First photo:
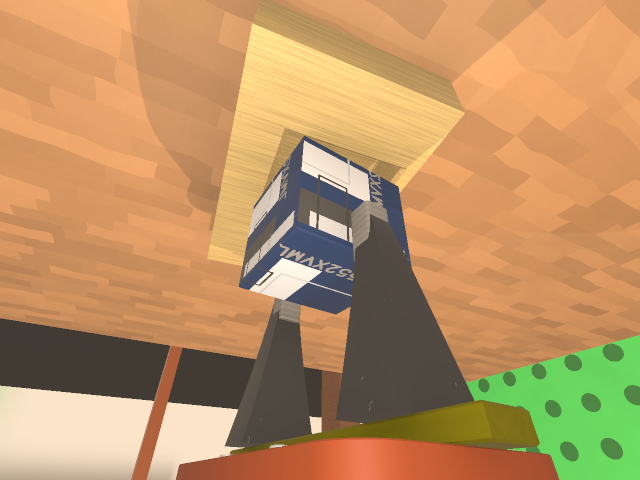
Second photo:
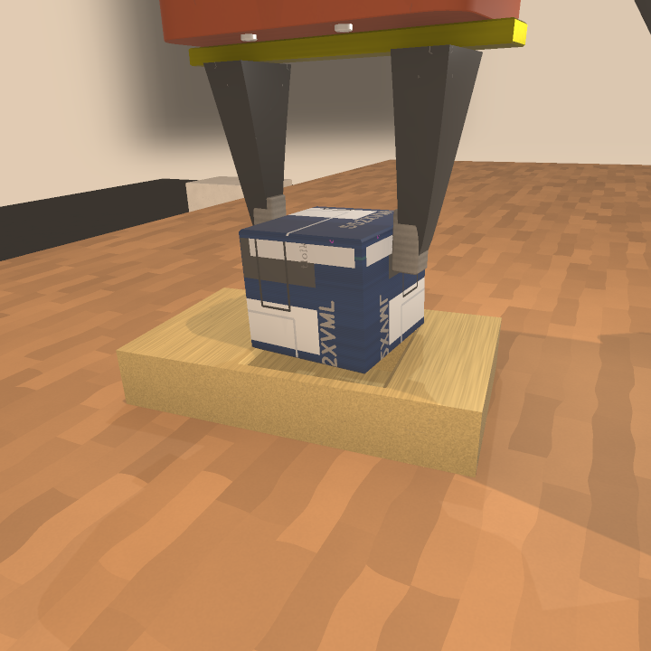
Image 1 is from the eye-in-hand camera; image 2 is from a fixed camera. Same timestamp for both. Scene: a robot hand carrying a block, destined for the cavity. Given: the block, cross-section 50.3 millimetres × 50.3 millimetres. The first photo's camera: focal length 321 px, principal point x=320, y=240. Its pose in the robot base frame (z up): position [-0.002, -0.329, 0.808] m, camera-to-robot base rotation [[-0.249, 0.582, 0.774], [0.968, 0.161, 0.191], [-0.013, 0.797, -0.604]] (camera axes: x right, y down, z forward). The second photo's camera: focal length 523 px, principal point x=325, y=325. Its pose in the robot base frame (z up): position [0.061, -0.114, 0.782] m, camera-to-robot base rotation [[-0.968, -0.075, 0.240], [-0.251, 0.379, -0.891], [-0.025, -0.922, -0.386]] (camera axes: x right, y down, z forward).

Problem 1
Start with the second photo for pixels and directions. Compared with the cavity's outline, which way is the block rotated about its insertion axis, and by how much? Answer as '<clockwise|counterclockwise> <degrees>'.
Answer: clockwise 11

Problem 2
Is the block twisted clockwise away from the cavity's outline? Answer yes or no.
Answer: Yes

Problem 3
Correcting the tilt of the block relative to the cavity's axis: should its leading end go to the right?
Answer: no

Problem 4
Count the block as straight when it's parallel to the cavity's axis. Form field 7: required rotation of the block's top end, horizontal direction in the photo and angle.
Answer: Right, 2°

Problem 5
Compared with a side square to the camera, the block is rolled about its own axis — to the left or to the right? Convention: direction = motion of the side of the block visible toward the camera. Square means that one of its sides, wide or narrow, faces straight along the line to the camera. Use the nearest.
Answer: left

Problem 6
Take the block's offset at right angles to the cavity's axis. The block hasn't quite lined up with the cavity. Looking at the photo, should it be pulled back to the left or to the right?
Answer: It should be pulled back to the left.

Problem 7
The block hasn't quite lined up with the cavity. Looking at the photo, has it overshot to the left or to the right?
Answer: It has overshot to the right.

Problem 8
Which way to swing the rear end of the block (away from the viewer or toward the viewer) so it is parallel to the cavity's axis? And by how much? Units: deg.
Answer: 1° toward
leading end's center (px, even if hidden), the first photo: x=323, y=195
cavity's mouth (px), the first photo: x=324, y=194
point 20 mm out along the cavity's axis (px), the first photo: x=324, y=225
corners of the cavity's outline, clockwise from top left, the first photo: x=288, y=133, x=400, y=171, x=350, y=237, x=259, y=214
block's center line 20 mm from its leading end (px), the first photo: x=322, y=228
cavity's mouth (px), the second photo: x=335, y=343
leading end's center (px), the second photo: x=340, y=336
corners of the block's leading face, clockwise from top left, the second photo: x=255, y=347, x=322, y=308, x=421, y=325, x=364, y=373
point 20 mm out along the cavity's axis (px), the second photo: x=334, y=296
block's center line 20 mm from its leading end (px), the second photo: x=338, y=289
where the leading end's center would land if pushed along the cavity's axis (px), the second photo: x=340, y=342
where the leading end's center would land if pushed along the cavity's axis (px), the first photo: x=323, y=191
